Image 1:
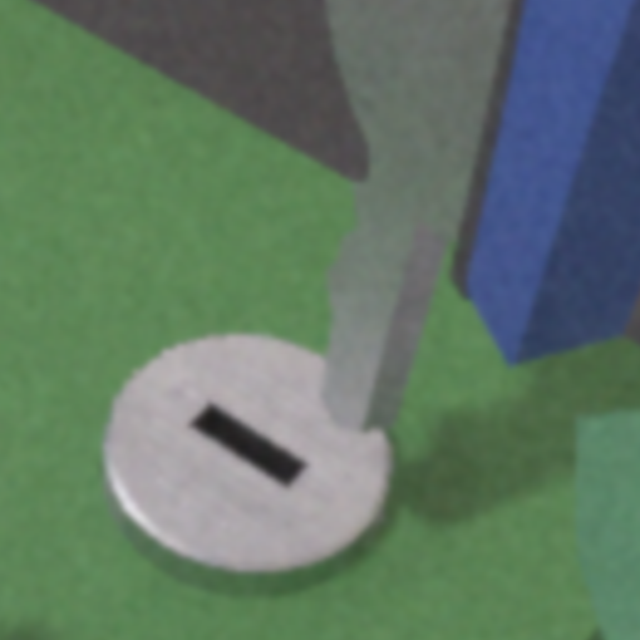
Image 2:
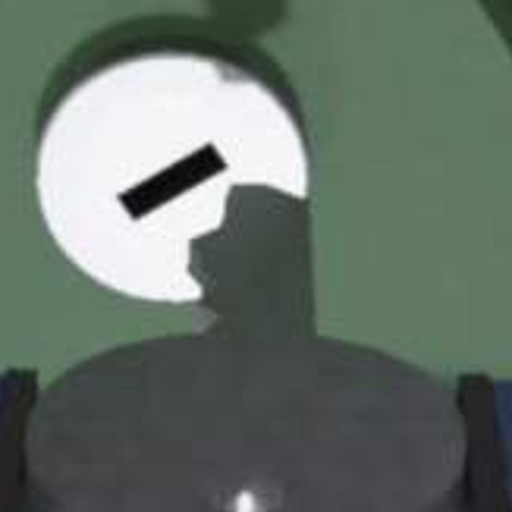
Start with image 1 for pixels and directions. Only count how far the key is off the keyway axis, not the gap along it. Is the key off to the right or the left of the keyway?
It's off to the right.
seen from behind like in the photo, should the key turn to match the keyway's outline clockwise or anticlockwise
anticlockwise
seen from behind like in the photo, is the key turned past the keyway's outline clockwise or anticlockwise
clockwise
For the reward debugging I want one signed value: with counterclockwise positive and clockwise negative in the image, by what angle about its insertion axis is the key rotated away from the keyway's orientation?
-33.2°
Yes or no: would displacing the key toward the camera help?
No
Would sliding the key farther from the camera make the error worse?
No
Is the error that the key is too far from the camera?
No
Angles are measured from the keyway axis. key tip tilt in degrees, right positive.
-1.9
